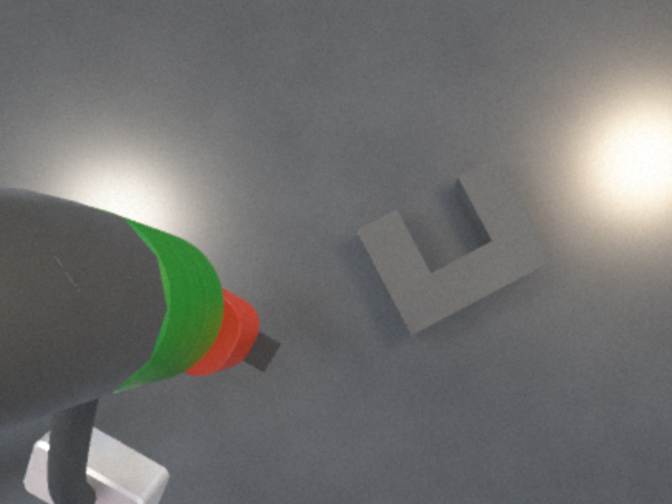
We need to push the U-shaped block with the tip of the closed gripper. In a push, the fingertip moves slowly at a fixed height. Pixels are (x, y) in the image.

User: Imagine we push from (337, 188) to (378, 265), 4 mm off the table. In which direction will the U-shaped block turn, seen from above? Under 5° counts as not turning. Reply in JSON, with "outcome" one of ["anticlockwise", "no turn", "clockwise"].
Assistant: {"outcome": "anticlockwise"}
